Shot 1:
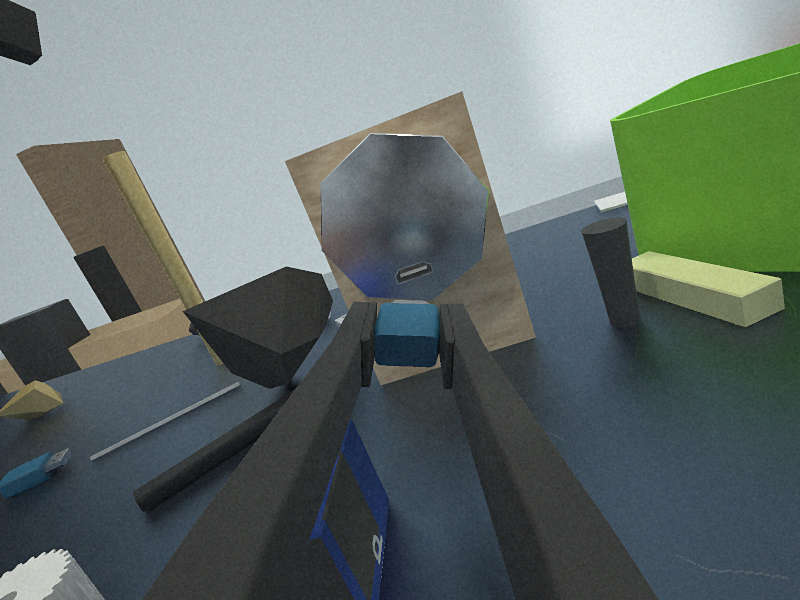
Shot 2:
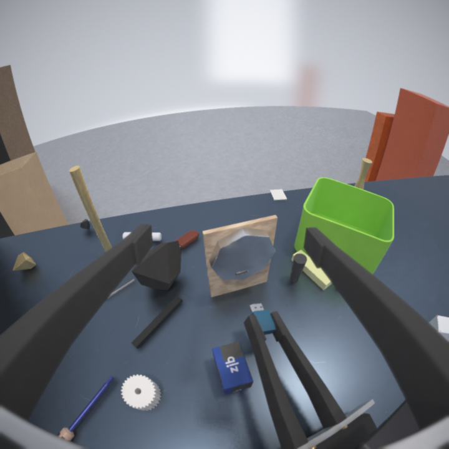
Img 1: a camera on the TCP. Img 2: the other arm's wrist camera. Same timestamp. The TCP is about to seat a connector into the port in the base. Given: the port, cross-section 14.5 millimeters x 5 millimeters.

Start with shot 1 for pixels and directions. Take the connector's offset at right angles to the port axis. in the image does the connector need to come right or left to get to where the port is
right

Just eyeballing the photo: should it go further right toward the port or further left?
It should go further right.

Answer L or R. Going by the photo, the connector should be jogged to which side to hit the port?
R

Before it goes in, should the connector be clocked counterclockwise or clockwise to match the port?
counterclockwise

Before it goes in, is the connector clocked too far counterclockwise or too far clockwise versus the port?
clockwise

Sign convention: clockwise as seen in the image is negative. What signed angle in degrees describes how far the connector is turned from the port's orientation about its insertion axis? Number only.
-21

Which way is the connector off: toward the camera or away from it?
Toward the camera, 0.8 mm.
